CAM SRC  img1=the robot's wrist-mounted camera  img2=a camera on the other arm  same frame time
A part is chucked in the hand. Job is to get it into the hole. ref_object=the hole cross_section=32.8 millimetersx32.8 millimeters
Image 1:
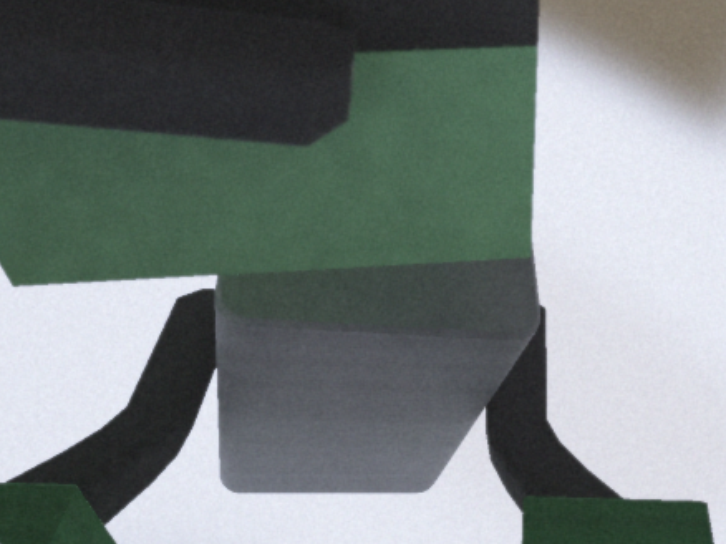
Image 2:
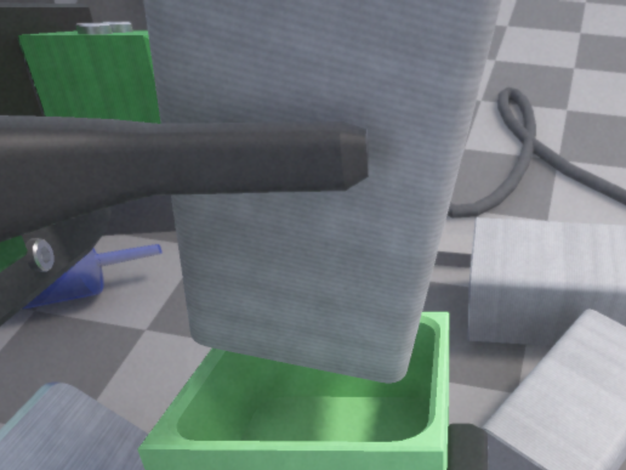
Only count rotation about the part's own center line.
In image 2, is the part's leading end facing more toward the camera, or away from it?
Away
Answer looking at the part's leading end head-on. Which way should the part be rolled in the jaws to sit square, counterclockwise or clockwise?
Clockwise
